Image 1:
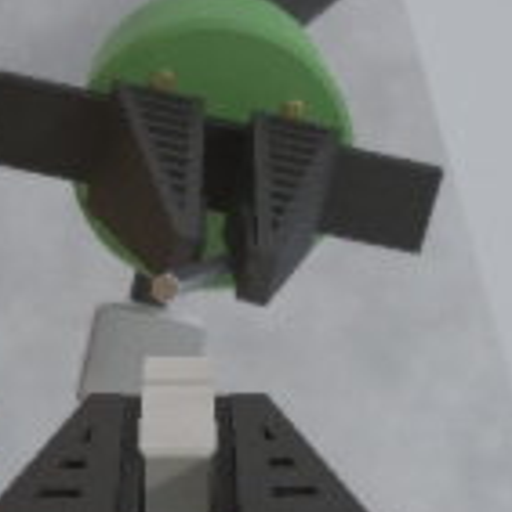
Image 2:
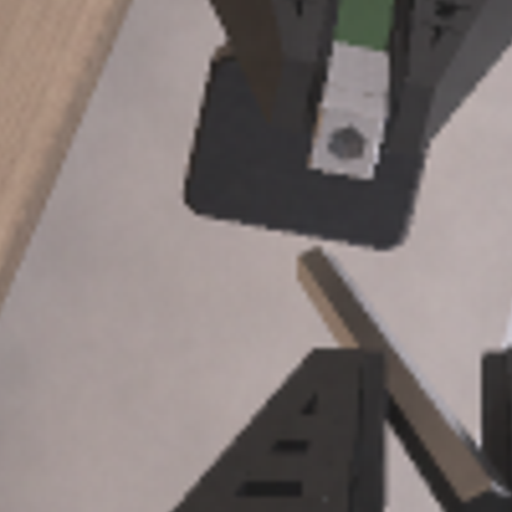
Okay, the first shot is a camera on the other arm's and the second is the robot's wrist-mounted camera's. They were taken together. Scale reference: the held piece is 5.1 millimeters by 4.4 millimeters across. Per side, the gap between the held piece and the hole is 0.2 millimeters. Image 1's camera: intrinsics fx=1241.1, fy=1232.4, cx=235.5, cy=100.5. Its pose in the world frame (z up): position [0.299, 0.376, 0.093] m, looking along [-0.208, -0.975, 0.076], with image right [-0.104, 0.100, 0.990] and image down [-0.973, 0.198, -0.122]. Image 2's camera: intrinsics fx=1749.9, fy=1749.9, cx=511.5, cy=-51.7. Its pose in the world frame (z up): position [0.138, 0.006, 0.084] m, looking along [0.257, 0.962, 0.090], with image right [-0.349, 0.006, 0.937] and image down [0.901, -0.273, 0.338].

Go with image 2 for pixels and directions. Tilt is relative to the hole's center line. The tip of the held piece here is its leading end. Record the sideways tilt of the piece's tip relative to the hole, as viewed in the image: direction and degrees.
Left, 11°
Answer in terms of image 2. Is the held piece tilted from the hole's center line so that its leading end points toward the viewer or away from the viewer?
Away
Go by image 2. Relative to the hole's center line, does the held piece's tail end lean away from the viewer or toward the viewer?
Toward
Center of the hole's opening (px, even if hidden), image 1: (178, 388)
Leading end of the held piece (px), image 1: (165, 288)
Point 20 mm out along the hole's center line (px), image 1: (178, 325)
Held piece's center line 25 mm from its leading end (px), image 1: (189, 278)
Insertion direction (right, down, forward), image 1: [0.04, 0.24, -0.97]
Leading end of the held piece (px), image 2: (315, 266)
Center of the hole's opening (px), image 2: (347, 144)
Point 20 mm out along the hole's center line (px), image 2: (339, 213)
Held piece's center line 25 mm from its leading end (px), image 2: (353, 320)
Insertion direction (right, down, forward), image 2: [-0.04, -0.32, 0.95]
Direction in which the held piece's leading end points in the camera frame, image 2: [-0.26, -0.05, 0.96]
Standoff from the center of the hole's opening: 34.0 mm
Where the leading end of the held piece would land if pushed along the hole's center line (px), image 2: (332, 141)
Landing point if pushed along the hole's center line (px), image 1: (162, 388)
